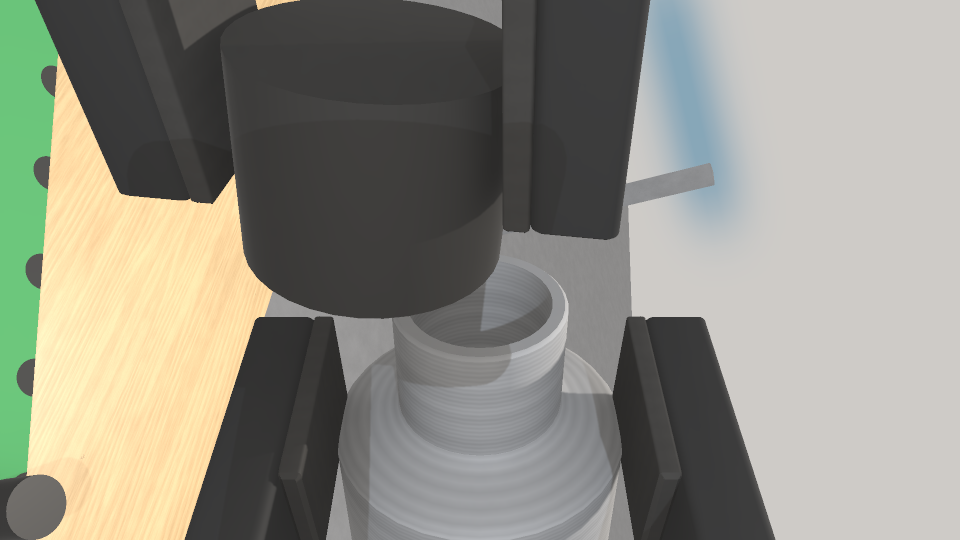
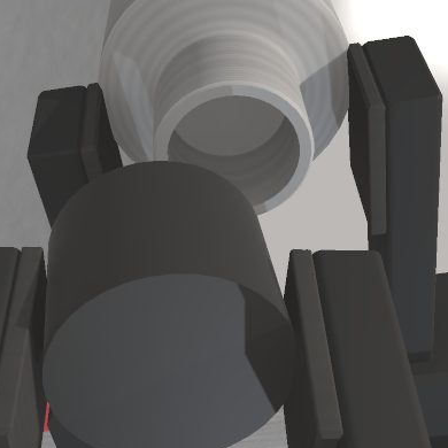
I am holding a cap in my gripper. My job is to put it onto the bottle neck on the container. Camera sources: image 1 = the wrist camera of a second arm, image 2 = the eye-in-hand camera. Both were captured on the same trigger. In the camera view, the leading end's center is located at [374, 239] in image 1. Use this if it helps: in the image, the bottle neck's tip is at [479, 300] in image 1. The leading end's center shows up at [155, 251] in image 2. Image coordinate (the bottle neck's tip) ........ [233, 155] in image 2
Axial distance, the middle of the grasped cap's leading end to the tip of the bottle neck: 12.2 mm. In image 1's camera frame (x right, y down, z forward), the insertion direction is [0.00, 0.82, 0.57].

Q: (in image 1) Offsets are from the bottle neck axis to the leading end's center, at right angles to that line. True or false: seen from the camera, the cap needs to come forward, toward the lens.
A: False

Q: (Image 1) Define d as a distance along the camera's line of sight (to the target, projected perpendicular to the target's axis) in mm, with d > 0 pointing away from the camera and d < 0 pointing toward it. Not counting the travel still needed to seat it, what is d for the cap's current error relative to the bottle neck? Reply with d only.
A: -4.3

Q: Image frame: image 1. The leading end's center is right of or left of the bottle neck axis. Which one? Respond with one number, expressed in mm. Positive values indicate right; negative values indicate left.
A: -11.8

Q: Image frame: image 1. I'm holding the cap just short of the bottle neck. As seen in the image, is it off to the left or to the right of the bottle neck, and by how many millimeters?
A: To the left, 11.8 mm

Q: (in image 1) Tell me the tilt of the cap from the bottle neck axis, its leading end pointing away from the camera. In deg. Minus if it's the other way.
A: +1.7

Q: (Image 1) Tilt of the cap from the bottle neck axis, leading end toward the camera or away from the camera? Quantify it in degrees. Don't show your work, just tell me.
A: away, 1.7°

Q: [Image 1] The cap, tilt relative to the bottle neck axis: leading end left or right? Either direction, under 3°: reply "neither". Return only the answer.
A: left

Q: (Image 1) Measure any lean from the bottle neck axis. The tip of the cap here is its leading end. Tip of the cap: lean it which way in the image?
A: Right

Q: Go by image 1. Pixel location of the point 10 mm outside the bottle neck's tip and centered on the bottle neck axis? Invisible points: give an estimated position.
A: [479, 231]

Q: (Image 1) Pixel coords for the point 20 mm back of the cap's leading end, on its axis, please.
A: [377, 59]

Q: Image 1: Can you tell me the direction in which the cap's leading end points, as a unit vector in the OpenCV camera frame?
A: [-0.09, 0.81, 0.59]

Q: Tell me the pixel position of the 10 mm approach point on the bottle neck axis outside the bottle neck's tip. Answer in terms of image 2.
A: [238, 195]

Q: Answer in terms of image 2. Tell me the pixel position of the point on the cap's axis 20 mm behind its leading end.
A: [170, 363]

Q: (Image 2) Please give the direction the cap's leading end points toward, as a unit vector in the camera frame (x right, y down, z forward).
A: [-0.08, -0.53, 0.84]

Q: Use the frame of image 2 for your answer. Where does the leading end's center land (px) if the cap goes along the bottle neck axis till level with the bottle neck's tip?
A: [157, 198]

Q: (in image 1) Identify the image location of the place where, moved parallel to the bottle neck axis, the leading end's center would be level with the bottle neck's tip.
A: [383, 327]

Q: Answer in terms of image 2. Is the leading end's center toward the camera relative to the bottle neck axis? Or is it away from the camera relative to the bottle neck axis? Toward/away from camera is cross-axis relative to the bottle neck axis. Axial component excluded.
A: away

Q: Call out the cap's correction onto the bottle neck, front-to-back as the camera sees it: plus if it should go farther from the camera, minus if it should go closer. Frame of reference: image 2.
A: -6.5 mm

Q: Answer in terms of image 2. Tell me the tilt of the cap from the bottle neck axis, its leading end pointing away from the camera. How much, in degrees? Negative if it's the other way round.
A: -0.7
